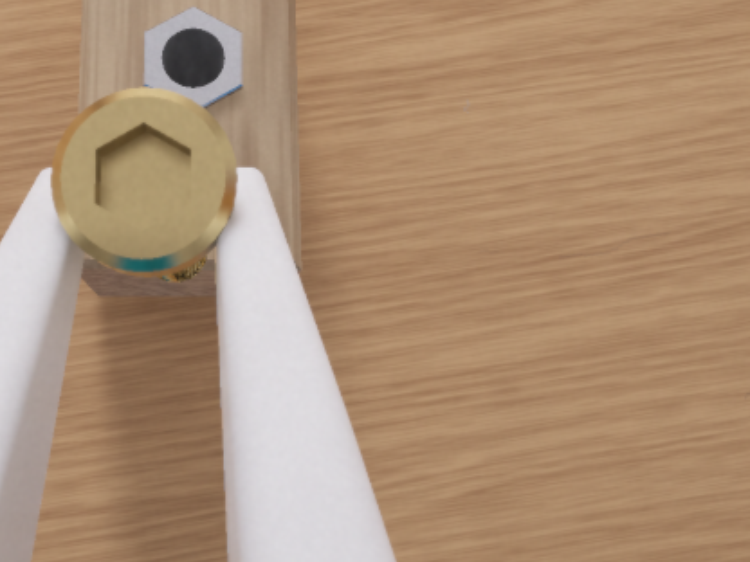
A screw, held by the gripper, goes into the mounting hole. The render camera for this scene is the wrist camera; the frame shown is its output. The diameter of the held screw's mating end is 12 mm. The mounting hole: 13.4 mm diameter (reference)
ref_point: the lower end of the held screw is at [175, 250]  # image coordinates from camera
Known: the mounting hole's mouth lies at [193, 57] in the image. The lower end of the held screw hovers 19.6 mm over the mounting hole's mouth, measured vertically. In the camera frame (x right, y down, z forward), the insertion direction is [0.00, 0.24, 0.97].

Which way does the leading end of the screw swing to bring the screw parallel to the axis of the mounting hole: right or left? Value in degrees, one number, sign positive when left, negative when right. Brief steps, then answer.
Leading end at [175, 250]
50 mm back along its center line: [159, 213]
If it were straight, that would be at [170, 192]
The difference has a component of 10.7 px left
At about 7.86 px/mm, that's 10.7 / 7.86 = 1.4 mm
Its top leans asin(1.4 / 50) = 2° that way, so its leading end points right
Answer: 2
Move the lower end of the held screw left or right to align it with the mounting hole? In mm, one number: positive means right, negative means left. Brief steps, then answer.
Leading end at [175, 250], mounting hole at [193, 57]
Gap along the axis ≈ 19.6 mm
Pushed straight in, it lands at [177, 264]
Its miss has a component of 16.1 px left
Scale that way ≈ 4.86 px/mm
Offset = 16.1 / 4.86 = 3.3 mm
Answer: 3.3
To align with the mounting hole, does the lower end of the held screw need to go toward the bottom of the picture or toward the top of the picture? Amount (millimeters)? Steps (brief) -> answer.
Leading end at [175, 250], mounting hole at [193, 57]
Gap along the axis ≈ 19.6 mm
Pushed straight in, it lands at [177, 264]
Its miss has a component of 206.6 px toward the bottom of the picture
Scale that way ≈ 4.71 px/mm
Offset = 206.6 / 4.71 = 43.9 mm
Answer: 43.9 mm up
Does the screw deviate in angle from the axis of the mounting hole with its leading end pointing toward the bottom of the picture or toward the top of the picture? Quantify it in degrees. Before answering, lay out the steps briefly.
Leading end at [175, 250]
50 mm back along its center line: [159, 213]
If it were straight, that would be at [170, 192]
The difference has a component of 21.0 px toward the bottom of the picture
At about 7.7 px/mm, that's 21.0 / 7.7 = 2.7 mm
Its top leans asin(2.7 / 50) = 3° that way, so its leading end points toward the top of the picture
Answer: 3° up
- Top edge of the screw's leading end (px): [175, 218]
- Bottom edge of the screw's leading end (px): [175, 282]
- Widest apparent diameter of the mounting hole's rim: 63 px
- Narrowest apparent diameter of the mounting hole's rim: 59 px
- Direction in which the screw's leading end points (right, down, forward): [0.03, 0.18, 0.98]
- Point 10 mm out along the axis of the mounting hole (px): [193, 40]
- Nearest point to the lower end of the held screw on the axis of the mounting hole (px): [193, 22]
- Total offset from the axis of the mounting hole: 44.0 mm
